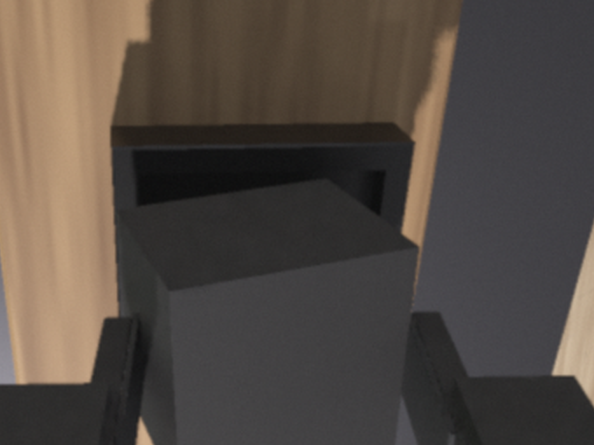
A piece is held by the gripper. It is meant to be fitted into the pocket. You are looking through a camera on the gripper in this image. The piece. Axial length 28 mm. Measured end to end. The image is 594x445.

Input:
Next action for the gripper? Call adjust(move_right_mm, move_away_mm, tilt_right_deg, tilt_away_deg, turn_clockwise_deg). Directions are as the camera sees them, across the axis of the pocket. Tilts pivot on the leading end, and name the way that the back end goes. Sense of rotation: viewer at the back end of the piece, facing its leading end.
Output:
adjust(5.7, 3.2, -12, -4, 2)
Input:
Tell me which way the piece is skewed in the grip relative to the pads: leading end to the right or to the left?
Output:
Left
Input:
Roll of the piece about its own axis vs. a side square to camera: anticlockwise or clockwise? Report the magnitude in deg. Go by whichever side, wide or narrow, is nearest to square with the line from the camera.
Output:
Clockwise, 32.5°
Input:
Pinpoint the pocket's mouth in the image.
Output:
(258, 284)
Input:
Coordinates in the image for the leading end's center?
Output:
(225, 293)
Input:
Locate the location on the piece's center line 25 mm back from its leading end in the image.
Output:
(286, 369)
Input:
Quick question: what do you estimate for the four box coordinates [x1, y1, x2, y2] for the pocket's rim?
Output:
[139, 169, 386, 386]
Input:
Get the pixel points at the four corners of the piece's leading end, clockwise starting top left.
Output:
(115, 209), (326, 178), (316, 360), (132, 399)
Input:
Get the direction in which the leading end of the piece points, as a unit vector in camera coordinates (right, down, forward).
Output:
[-0.32, -0.49, 0.81]
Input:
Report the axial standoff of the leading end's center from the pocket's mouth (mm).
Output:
5.4 mm
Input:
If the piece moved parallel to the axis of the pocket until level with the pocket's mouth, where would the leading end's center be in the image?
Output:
(222, 278)
